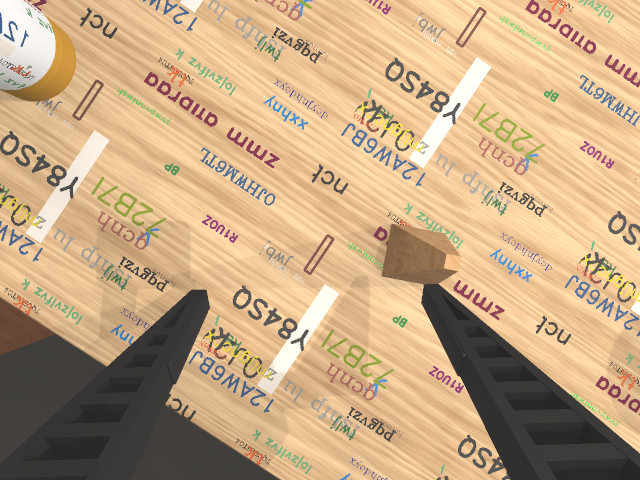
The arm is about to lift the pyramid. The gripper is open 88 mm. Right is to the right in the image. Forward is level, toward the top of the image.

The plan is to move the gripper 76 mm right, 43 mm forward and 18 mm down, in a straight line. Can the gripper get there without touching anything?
No
